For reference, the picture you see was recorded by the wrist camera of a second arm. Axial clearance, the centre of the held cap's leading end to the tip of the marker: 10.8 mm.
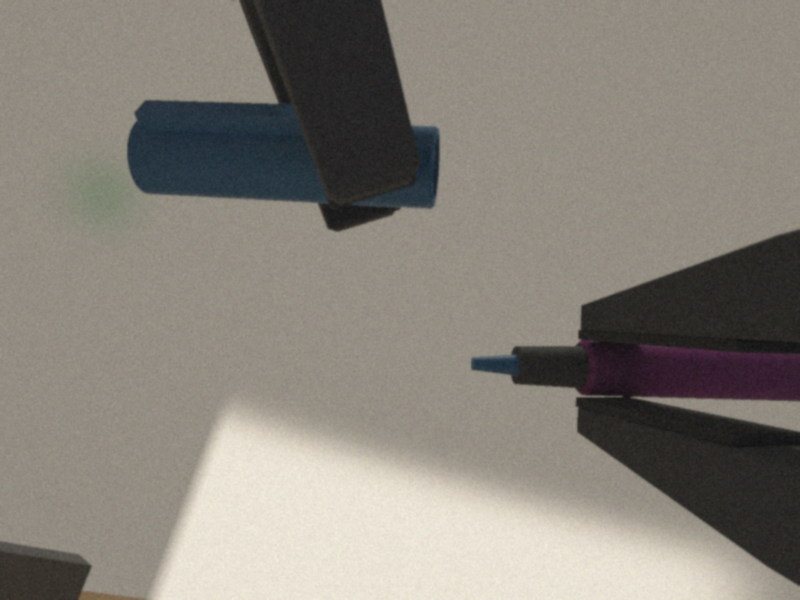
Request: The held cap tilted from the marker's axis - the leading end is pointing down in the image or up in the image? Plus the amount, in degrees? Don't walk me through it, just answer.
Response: Down, 1°

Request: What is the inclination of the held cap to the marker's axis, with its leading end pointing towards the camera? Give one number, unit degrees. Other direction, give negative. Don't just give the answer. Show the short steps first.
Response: If it were straight, the held cap would be seen about 80° from end-on
It's seen about 95° from end-on
Its rear end leans 95 - 80 = 15° away from the camera, so its leading end points towards the camera
=> +15

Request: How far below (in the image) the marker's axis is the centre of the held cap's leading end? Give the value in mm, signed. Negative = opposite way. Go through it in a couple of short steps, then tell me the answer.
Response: Leading end at [436, 168], marker at [472, 363]
Gap along the axis ≈ 10.8 mm
Pushed straight on, it lands at [521, 174]
Its miss has a component of 189.0 px up in the image
Scale that way ≈ 7.07 px/mm
Offset = 189.0 / 7.07 = 26.7 mm
=> -26.7

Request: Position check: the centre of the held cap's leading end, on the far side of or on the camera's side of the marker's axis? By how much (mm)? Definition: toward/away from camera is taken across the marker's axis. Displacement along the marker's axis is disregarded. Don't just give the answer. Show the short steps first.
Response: Leading end at [436, 168], marker at [472, 363]
Gap along the axis ≈ 10.8 mm
Pushed straight on, it lands at [521, 174]
Its miss has a component of 37.2 px towards the camera
Scale that way ≈ 2.04 px/mm
Offset = 37.2 / 2.04 = 18.2 mm
=> Camera's side, 18.2 mm
